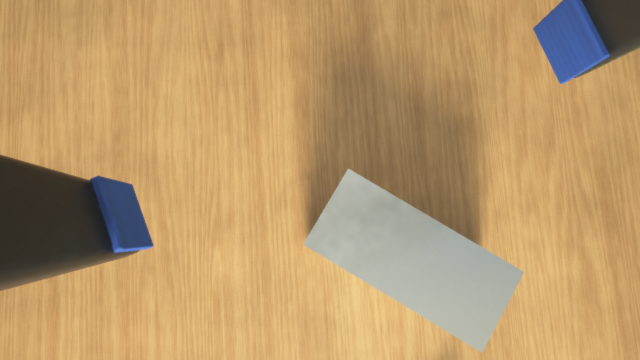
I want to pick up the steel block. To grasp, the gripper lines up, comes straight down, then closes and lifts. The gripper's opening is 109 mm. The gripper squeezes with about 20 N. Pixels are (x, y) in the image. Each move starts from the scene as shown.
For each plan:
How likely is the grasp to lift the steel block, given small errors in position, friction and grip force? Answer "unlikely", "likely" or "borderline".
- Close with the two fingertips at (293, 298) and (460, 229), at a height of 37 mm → unlikely
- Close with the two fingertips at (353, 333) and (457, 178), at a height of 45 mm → borderline
